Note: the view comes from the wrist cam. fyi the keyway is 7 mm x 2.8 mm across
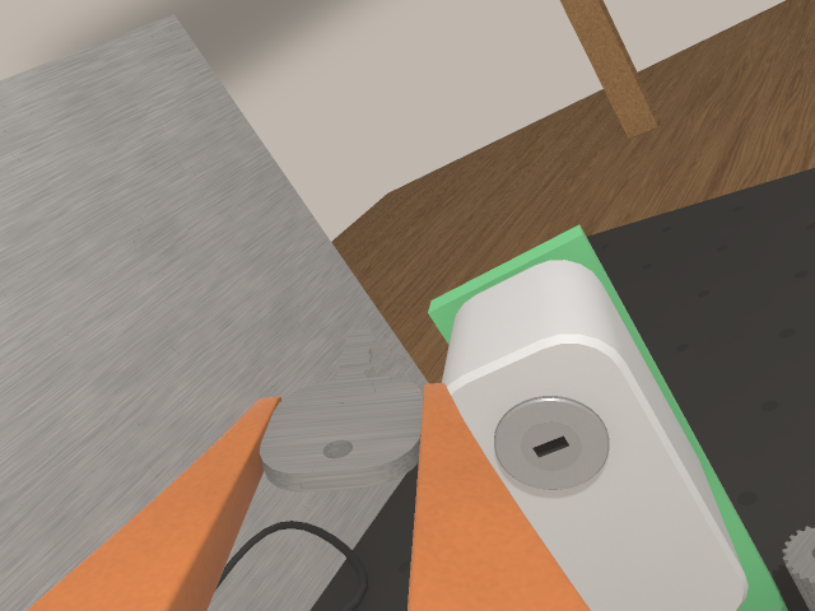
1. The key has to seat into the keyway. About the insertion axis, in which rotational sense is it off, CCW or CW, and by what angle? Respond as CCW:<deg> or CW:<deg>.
CW:25
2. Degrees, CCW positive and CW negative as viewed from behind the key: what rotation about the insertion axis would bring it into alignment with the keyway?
25°
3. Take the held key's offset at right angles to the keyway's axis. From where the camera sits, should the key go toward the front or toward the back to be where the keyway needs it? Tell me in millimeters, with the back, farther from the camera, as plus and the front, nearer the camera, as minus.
+23 mm
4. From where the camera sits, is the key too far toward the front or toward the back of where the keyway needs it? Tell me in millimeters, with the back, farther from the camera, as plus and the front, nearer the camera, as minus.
-23 mm
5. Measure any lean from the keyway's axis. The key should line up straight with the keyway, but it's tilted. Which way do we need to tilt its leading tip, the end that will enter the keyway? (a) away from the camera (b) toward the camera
b
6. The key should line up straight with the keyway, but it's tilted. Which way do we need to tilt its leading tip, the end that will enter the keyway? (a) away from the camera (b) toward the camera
b
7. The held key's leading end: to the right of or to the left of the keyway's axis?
Left
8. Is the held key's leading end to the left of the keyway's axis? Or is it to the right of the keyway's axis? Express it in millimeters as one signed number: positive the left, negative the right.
39
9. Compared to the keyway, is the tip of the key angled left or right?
Left.
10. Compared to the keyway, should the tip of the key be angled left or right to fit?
Right.
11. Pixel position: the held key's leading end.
(365, 332)
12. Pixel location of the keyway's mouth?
(551, 446)
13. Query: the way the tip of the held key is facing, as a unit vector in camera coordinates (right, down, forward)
[0.03, -0.41, 0.91]
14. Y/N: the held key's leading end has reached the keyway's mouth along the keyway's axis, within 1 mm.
No
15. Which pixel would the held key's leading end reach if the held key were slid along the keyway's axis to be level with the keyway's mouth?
(370, 322)
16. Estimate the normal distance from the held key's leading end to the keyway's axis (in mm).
45 mm
